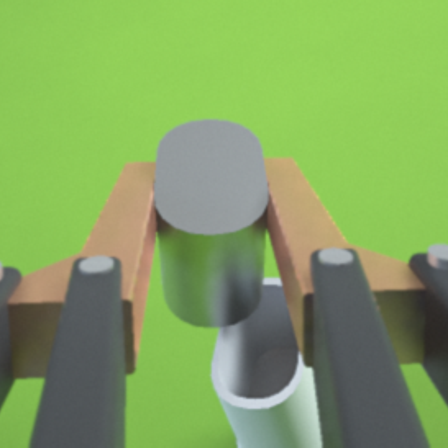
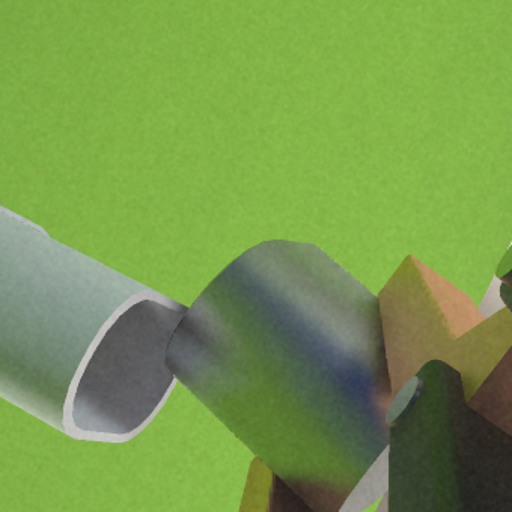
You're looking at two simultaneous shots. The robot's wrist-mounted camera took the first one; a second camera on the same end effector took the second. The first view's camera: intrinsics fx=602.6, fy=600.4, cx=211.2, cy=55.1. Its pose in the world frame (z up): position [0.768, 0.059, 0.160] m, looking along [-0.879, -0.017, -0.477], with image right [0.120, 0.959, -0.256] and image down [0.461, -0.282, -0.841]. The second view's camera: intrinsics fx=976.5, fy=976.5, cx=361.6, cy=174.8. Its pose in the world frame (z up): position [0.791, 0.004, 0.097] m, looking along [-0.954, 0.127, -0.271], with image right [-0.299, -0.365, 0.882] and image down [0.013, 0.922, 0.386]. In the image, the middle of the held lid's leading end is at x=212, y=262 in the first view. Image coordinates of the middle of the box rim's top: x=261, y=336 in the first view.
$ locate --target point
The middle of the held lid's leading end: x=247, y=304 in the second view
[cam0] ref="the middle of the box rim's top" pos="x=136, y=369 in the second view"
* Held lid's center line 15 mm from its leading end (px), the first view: x=211, y=217
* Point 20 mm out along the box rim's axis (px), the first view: x=237, y=271
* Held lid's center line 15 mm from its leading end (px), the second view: x=327, y=376
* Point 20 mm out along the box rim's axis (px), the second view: x=280, y=446
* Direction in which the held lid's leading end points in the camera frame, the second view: [-0.74, -0.59, 0.32]
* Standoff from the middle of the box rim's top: 3.3 mm
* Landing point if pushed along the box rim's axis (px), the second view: x=226, y=294
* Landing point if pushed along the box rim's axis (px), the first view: x=215, y=272
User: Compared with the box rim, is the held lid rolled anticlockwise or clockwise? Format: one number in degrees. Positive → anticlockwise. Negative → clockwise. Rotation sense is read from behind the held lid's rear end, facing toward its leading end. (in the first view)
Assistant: +13.6
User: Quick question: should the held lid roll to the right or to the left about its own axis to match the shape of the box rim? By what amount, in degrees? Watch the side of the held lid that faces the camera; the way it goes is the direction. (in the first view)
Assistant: 13.6° left
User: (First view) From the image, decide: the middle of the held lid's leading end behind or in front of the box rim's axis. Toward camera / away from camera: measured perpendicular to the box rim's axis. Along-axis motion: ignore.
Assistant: Behind
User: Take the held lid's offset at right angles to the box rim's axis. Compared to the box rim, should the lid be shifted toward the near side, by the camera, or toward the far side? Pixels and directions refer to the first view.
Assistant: Toward the near side, 20.2 mm.
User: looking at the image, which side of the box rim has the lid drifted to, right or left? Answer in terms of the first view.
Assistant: left
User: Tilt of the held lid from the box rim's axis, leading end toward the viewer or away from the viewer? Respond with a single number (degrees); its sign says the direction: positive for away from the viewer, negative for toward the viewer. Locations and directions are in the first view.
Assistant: +7.2
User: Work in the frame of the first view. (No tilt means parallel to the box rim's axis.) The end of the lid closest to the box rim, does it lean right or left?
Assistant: It leans left.
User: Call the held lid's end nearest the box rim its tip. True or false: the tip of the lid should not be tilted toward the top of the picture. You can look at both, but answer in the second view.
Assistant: True
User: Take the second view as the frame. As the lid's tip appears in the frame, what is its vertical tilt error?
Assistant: Tip tilted up
